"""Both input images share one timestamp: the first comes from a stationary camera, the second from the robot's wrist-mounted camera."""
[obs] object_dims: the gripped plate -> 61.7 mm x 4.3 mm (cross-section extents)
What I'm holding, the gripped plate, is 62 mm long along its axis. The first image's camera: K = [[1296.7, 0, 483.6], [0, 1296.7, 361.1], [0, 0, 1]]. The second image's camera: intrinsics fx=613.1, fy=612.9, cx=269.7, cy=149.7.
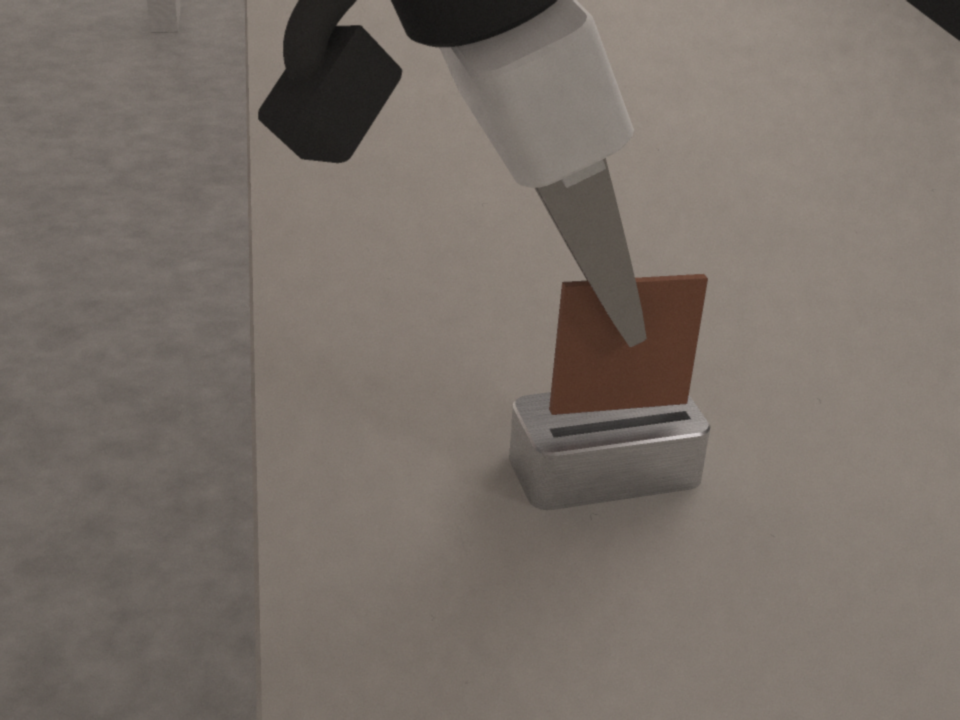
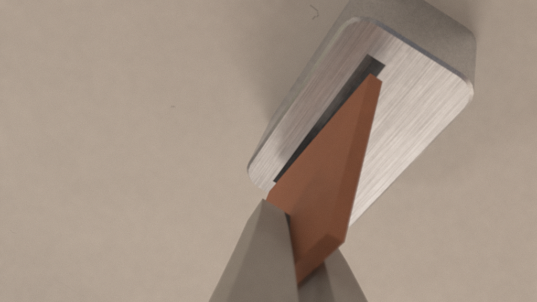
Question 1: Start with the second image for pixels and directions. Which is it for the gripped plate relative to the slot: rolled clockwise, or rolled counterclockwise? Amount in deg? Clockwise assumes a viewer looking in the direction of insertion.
Clockwise, 2°
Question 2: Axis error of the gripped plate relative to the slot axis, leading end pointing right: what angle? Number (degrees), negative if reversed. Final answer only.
-2
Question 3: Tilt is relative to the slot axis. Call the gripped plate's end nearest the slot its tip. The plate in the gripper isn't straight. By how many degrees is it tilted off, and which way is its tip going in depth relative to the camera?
2°, tip toward the camera
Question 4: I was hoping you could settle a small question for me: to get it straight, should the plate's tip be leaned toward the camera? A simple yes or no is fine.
No
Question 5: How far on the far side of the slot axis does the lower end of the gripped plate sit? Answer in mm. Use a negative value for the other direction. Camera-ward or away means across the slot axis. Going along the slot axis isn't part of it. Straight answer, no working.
-2.0
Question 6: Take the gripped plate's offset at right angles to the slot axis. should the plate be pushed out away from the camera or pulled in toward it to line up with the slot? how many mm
pushed out away from the camera, 2.0 mm
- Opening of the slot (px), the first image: (620, 424)
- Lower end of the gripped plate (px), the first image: (618, 407)
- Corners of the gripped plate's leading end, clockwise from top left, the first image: (548, 410), (683, 399), (687, 404), (551, 415)
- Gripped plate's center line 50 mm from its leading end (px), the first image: (632, 305)
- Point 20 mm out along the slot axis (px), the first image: (625, 386)
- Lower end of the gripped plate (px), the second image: (320, 141)
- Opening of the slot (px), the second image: (323, 129)
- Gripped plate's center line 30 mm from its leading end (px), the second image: (298, 208)
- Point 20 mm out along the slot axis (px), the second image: (309, 166)
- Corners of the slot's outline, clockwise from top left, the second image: (367, 53), (386, 65), (288, 190), (272, 181)
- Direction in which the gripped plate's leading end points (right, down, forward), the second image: [0.26, -0.63, 0.73]
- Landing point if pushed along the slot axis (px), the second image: (326, 124)
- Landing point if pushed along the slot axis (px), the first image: (616, 424)
